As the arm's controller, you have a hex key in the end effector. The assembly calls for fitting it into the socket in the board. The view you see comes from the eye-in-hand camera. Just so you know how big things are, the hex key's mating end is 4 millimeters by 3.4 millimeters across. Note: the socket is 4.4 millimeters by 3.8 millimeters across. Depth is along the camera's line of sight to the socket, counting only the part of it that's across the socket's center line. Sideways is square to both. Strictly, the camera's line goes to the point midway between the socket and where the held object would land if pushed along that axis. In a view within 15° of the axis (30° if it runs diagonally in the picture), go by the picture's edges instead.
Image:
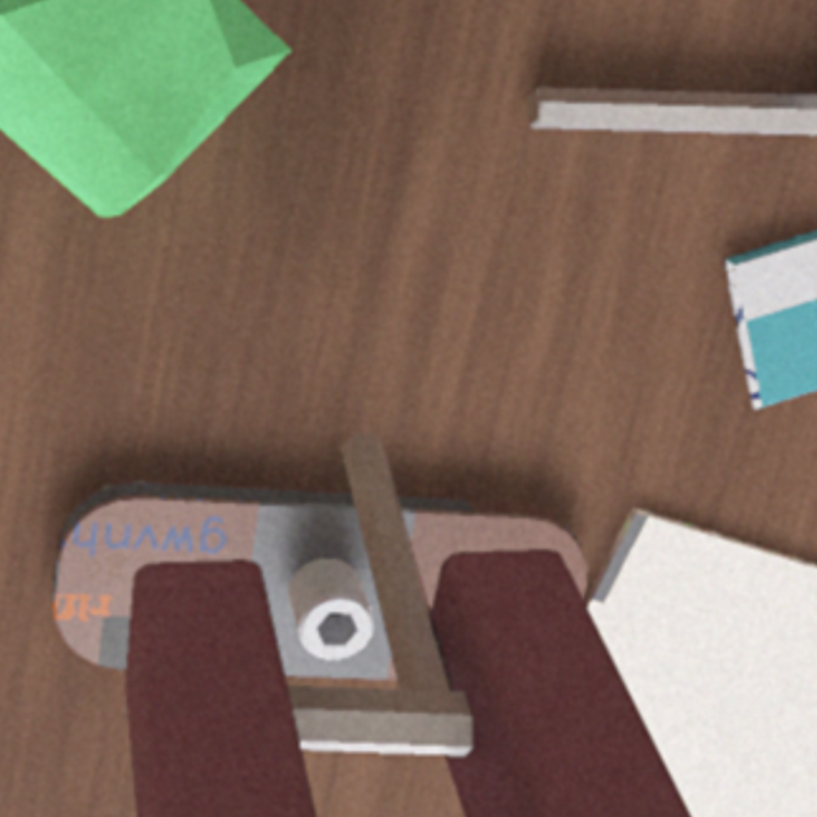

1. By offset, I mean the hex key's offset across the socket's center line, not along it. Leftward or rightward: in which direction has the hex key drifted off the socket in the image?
Rightward
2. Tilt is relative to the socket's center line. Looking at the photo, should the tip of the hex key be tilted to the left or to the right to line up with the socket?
To the left.
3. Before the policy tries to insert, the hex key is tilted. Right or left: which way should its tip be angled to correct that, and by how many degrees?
Left, 6 degrees
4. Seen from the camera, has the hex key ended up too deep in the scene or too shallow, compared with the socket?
Too shallow
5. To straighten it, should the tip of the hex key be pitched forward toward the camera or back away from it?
The tip should be pitched back away from the camera.
